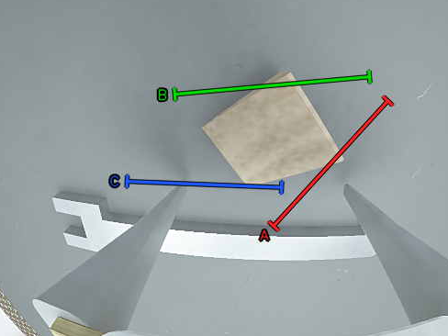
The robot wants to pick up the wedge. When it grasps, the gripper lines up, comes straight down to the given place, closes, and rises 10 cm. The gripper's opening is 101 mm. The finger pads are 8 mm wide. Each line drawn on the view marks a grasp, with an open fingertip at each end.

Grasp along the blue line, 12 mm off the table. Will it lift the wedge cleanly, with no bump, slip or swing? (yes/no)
no
